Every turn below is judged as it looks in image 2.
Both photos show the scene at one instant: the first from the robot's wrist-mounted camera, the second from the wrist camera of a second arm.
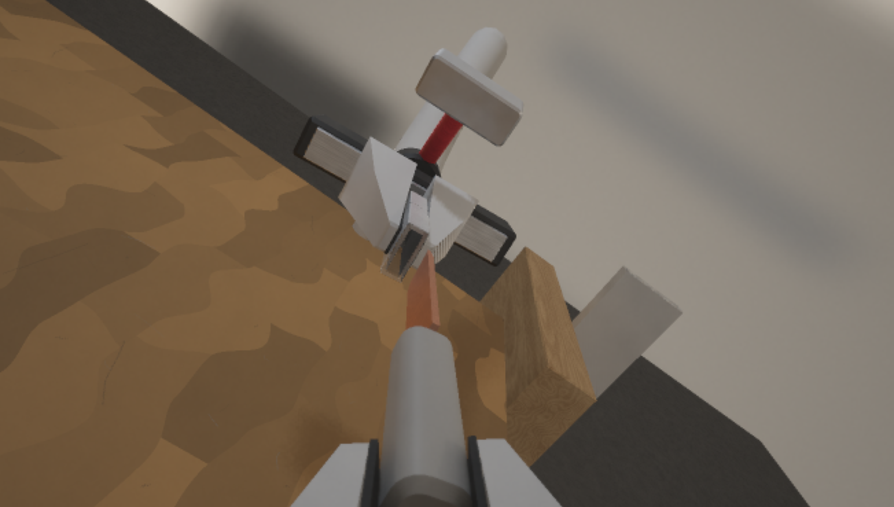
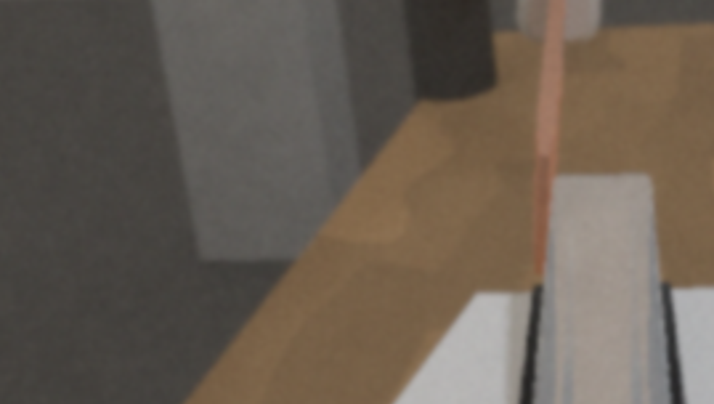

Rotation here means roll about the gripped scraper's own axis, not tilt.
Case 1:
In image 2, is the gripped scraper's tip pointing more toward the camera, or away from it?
toward
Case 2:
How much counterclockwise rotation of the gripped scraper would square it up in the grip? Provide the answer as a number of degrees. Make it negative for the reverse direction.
-27
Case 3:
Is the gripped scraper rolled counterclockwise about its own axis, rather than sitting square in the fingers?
yes
